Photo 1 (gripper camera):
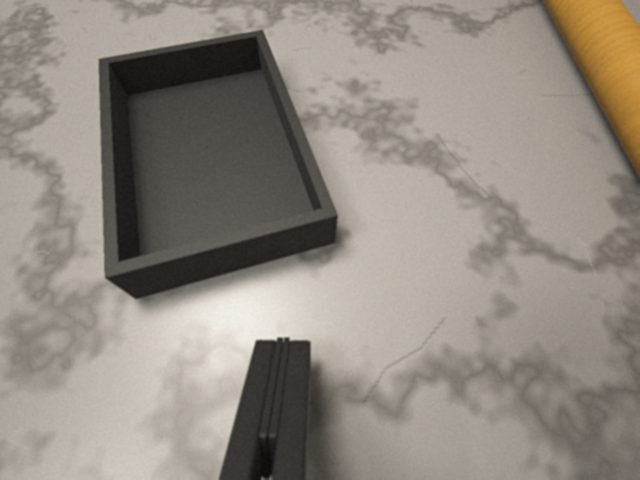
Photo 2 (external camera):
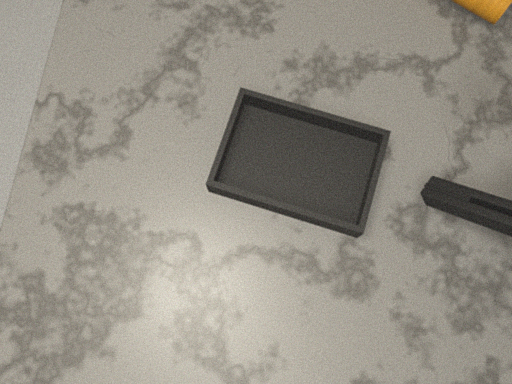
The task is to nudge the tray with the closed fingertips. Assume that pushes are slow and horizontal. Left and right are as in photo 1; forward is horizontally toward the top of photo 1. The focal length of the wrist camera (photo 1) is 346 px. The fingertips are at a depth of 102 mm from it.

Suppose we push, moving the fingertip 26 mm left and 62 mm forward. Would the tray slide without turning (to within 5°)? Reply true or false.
true

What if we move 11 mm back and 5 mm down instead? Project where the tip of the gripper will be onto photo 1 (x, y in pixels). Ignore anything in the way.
(283, 396)
